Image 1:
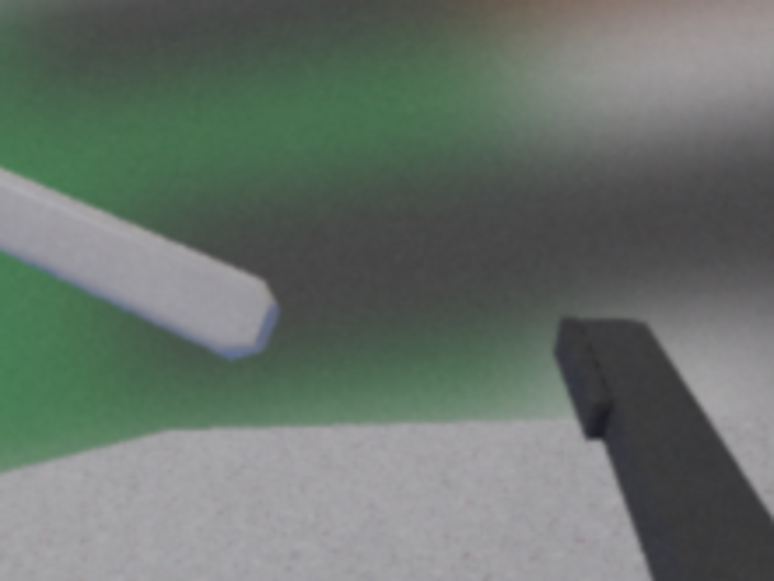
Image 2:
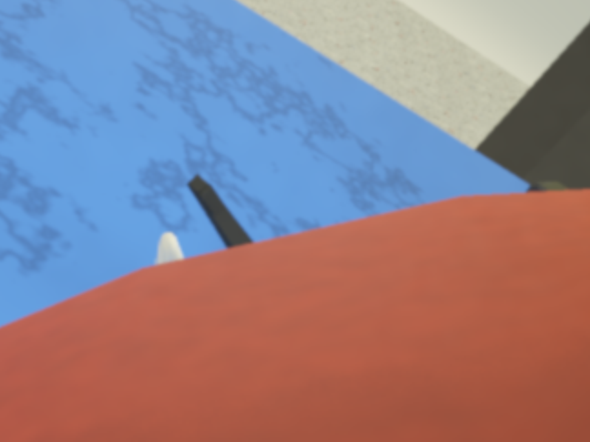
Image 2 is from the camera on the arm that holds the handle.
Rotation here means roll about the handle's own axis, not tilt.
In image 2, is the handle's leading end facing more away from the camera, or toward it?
Away
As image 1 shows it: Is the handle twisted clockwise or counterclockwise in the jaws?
Counterclockwise
